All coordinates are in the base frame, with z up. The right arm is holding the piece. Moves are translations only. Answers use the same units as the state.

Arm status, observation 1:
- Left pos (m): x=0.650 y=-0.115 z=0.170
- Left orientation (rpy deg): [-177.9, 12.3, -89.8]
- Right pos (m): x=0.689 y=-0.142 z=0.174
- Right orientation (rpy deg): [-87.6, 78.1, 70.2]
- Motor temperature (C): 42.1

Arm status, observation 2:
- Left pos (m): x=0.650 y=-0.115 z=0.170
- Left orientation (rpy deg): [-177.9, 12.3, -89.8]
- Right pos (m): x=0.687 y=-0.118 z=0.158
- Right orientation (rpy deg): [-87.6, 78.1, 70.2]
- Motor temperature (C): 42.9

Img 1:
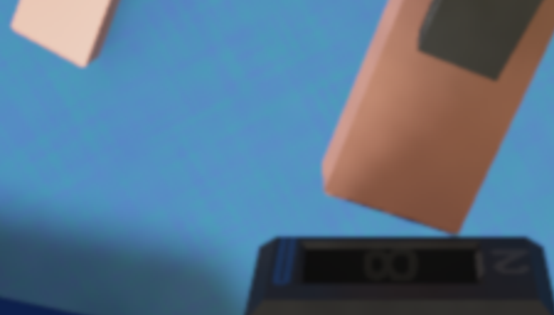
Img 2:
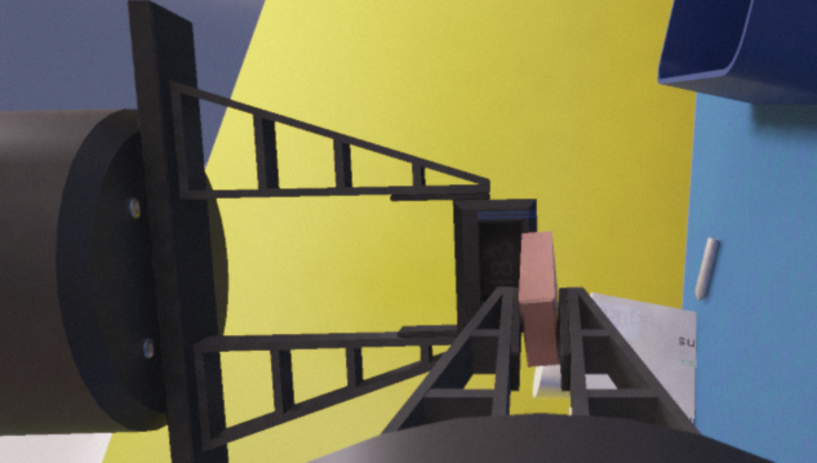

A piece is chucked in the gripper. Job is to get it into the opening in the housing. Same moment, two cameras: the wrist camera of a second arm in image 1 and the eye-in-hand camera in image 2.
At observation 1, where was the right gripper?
x=0.689 y=-0.142 z=0.174
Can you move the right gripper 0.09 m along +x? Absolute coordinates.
x=0.777 y=-0.118 z=0.158
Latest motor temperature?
42.9 C
